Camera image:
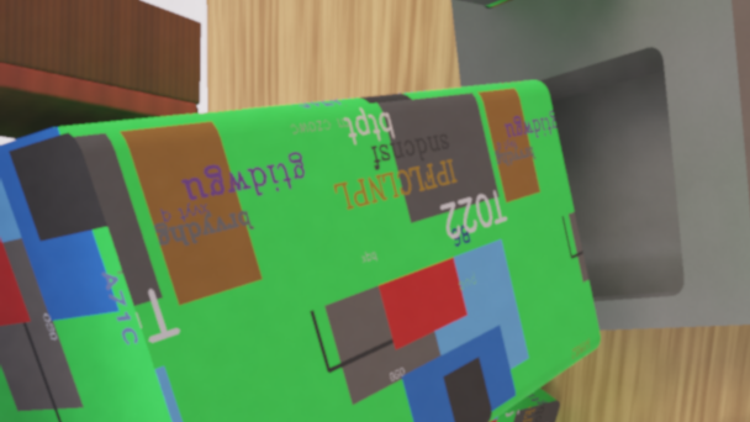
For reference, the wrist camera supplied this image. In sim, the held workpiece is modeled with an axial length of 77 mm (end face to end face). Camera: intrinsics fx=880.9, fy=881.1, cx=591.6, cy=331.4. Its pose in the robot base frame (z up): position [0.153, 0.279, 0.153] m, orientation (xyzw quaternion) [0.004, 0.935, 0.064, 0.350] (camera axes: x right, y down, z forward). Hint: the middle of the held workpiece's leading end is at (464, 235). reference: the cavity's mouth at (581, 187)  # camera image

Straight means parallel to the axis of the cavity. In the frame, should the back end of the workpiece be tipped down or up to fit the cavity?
up
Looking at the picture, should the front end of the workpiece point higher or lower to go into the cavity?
lower
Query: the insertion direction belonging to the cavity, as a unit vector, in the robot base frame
[0.00, 0.00, -1.00]
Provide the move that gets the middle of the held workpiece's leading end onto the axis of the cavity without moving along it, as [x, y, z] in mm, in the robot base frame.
[0.3, -8.2, 0.0]
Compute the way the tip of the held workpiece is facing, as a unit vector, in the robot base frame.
[0.22, -0.17, -0.96]
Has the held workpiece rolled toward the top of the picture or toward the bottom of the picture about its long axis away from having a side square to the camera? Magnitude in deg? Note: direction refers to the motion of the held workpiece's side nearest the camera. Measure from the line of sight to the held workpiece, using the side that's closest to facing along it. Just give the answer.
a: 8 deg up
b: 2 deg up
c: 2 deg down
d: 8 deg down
d
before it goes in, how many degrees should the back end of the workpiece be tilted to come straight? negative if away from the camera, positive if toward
-13°
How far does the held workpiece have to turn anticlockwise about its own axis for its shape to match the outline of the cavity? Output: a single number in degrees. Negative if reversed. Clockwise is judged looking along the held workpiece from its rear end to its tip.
0
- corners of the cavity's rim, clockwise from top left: (491, 95), (661, 43), (685, 295), (514, 306)
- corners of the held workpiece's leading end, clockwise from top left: (336, 130), (545, 76), (603, 350), (398, 365)
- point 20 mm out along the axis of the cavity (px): (508, 187)
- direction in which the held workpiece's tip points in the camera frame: [0.45, -0.29, 0.84]
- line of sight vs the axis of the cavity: 41 deg
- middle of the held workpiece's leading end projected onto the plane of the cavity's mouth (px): (584, 229)
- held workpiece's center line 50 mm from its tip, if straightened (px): (172, 252)
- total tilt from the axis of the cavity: 16 deg
